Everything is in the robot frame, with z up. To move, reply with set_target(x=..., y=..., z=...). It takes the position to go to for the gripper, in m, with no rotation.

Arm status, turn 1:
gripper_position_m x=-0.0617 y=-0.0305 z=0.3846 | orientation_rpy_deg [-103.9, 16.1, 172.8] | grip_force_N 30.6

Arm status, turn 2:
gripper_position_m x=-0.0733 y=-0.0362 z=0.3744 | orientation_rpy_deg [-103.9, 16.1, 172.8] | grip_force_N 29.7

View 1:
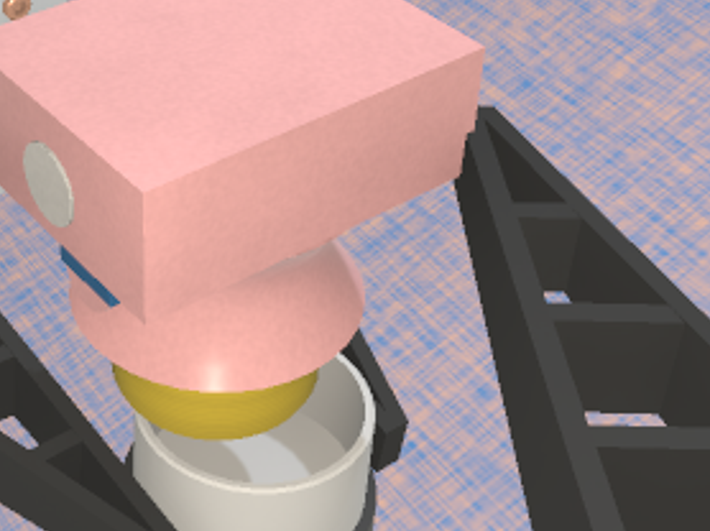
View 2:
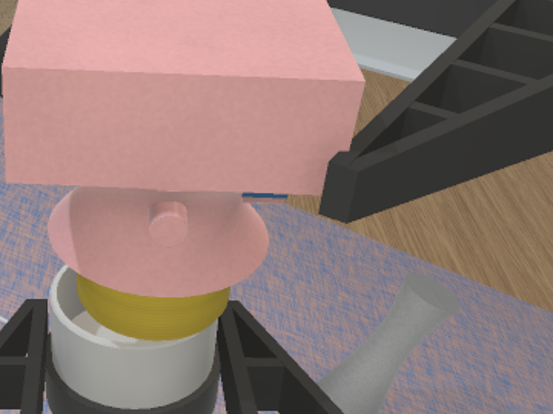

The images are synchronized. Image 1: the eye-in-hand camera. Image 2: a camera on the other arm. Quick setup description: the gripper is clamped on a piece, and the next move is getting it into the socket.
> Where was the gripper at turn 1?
x=-0.0617 y=-0.0305 z=0.3846
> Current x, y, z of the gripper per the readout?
x=-0.0733 y=-0.0362 z=0.3744
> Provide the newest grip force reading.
29.7 N
